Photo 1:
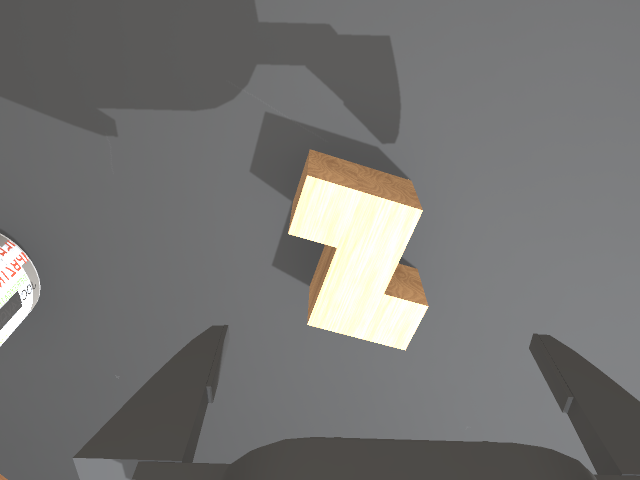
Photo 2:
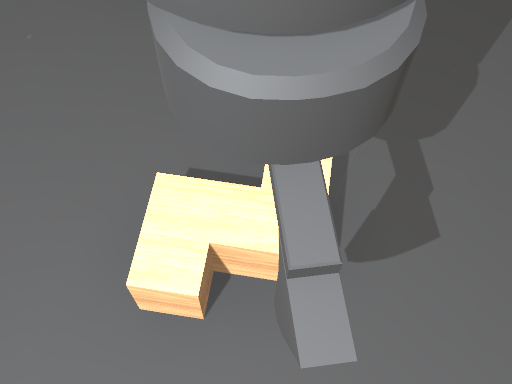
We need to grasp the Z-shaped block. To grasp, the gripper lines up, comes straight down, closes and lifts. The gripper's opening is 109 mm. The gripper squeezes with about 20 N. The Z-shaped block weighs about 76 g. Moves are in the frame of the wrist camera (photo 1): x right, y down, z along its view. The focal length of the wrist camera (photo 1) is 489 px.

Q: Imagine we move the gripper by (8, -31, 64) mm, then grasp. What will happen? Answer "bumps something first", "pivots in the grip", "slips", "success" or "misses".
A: success

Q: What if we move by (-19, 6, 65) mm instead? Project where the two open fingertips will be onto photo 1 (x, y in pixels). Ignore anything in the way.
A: (214, 319) and (434, 325)

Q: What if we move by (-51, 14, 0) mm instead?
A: (89, 369) and (390, 377)

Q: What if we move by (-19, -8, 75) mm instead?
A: (219, 288) and (431, 294)

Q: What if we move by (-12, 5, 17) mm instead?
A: (206, 336) and (480, 344)

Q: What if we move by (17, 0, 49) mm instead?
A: (285, 311) and (520, 318)

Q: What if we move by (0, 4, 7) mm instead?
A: (232, 339) and (522, 348)

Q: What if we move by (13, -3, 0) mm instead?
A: (265, 322) and (566, 330)

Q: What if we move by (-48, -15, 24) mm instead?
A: (122, 285) and (388, 292)
